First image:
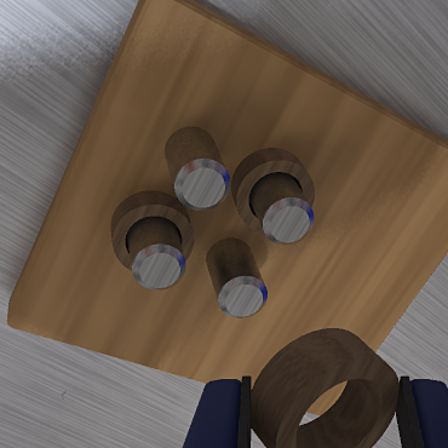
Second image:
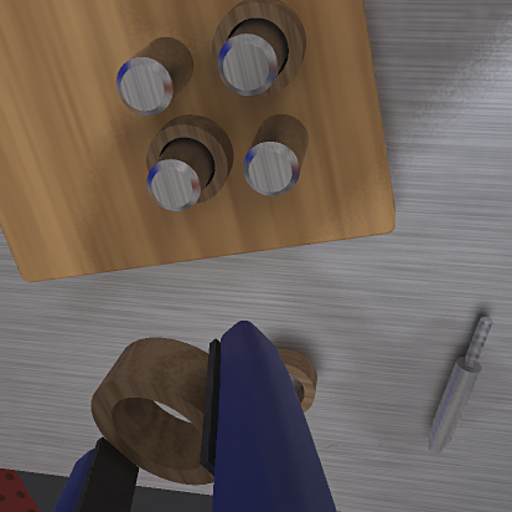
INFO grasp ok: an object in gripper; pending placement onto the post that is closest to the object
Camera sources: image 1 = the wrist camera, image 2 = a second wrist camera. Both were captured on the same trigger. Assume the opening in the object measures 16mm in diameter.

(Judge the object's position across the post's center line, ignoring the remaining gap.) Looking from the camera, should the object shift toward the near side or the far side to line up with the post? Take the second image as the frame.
Near side

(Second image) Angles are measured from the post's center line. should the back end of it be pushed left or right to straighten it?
right

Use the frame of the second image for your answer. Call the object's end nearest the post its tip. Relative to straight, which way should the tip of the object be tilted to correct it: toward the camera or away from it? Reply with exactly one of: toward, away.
away

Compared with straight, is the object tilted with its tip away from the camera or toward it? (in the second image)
It's tilted with its tip toward the camera.
